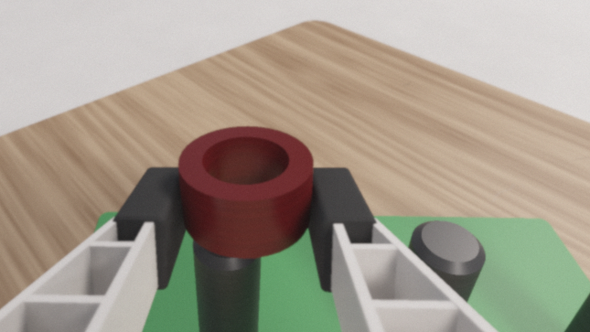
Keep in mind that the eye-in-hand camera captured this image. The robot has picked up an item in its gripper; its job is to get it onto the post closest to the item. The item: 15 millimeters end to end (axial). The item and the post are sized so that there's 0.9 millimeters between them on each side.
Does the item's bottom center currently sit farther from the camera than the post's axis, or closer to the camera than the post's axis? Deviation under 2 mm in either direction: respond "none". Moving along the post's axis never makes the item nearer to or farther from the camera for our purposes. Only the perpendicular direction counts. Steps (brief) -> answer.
Bottom at [246, 213], post at [227, 237]
Gap along the axis ≈ 9.3 mm
Pushed straight on, it lands at [246, 241]
Its miss has a component of 4.5 px closer to the camera
Scale that way ≈ 3.16 px/mm
Offset = 4.5 / 3.16 = 1.4 mm
Answer: none
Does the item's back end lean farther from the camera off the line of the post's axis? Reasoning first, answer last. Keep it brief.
If it were straight, the item would be seen about 45° from end-on
It's seen about 50° from end-on
Its back end leans 50 - 45 = 5° farther from the camera, so its bottom points closer to the camera
Answer: yes
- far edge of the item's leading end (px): [245, 177]
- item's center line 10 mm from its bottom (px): [245, 177]
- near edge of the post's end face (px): [226, 258]
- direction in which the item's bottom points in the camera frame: [0.02, 0.88, 0.48]
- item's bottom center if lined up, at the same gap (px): [226, 209]
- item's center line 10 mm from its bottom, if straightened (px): [246, 180]
